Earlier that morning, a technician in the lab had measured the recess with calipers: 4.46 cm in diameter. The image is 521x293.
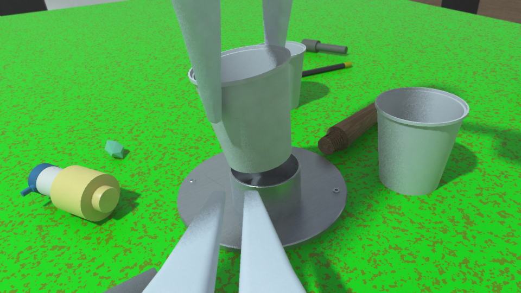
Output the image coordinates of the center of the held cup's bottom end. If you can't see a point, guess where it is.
[259, 153]
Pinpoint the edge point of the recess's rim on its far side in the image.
[263, 147]
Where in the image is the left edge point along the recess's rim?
[230, 167]
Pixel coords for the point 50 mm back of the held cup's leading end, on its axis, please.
[242, 79]
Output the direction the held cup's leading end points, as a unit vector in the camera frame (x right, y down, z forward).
[0.19, 0.84, 0.50]
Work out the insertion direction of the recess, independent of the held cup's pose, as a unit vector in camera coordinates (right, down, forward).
[0.07, 0.86, 0.51]
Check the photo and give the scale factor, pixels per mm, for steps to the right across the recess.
1.5
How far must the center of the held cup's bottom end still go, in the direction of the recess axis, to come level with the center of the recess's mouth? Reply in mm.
13 mm
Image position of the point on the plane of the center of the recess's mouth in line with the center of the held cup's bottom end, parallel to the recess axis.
[260, 170]
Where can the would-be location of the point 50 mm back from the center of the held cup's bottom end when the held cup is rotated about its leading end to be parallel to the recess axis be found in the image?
[253, 78]
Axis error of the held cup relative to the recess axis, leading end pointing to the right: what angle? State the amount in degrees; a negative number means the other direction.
7
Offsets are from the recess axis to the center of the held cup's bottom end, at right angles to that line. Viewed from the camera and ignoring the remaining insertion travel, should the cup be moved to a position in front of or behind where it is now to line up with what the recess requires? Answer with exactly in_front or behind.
behind
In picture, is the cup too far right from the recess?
No
